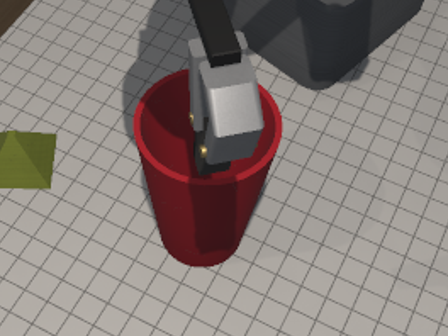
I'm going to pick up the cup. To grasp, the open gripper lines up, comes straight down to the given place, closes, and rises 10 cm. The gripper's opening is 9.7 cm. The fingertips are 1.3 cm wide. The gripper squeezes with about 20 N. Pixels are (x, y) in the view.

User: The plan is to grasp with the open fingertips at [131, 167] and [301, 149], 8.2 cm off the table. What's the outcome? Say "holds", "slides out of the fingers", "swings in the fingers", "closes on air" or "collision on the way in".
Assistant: holds
